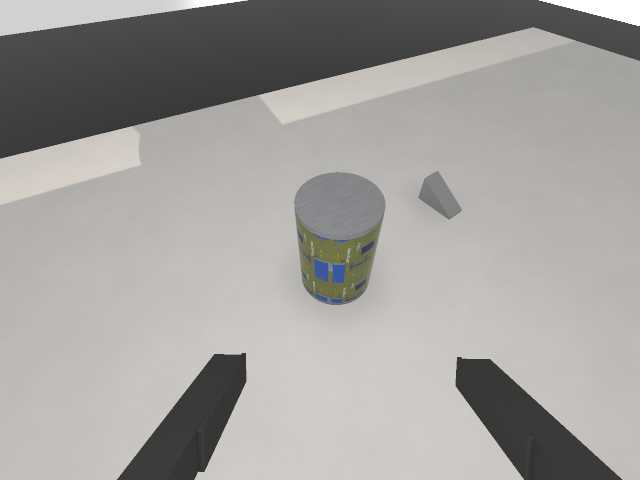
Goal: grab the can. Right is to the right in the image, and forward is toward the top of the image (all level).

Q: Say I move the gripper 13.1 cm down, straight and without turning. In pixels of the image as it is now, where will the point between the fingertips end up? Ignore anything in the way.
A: (337, 422)

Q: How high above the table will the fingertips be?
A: 2.6 cm

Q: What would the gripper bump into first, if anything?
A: Nothing

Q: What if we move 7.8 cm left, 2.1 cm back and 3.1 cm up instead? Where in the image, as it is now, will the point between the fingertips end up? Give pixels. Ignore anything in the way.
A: (70, 417)

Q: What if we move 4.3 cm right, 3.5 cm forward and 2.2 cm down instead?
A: (427, 310)
